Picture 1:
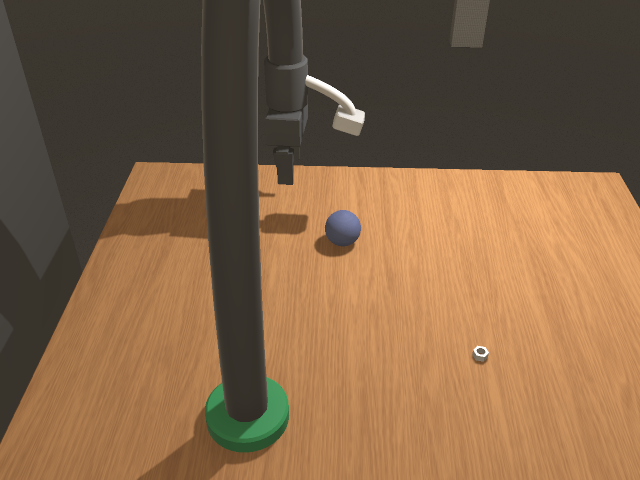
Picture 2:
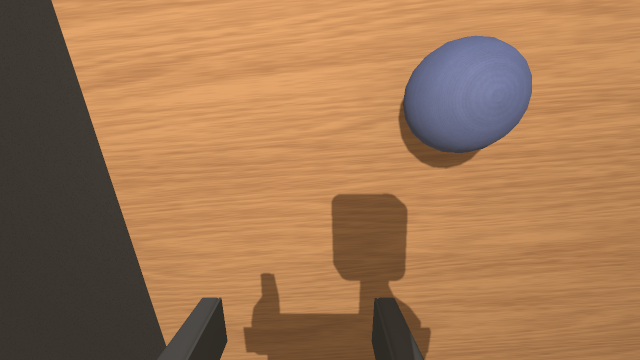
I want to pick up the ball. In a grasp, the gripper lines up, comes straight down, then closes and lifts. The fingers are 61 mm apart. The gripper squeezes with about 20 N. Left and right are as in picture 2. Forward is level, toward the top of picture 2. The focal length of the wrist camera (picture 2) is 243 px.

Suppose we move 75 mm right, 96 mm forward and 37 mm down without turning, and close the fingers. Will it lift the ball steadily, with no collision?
Yes
